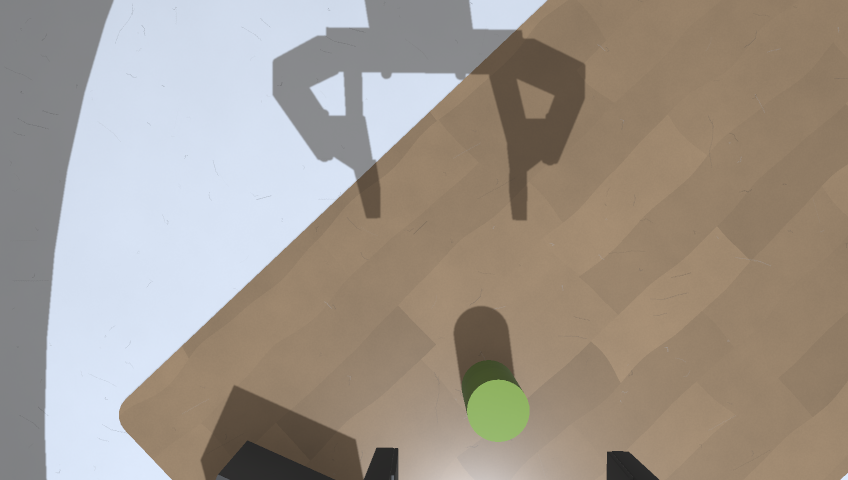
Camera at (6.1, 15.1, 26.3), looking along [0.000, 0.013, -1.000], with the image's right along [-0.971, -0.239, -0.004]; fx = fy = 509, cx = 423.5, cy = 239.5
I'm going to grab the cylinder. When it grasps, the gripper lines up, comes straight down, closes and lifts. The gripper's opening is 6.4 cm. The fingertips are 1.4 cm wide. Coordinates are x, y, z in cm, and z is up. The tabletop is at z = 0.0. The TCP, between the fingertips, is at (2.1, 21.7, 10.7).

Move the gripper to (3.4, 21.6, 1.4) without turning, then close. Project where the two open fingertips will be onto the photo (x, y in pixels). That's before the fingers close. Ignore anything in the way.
(383, 373) and (513, 375)

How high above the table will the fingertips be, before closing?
1.4 cm

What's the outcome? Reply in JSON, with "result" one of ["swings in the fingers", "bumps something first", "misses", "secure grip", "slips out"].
{"result": "bumps something first"}
